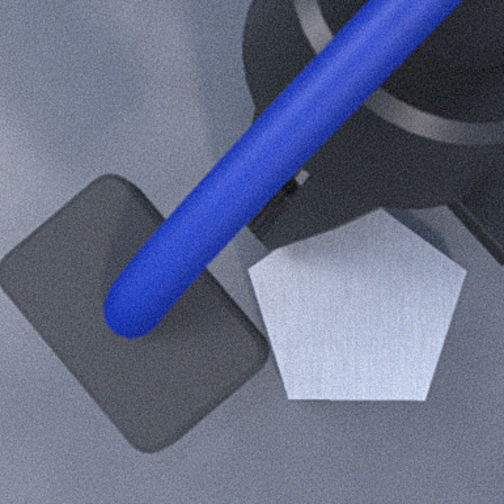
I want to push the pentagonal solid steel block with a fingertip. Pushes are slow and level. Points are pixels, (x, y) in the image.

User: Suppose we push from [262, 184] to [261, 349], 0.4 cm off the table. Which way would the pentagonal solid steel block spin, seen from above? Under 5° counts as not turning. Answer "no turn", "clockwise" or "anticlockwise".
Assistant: anticlockwise
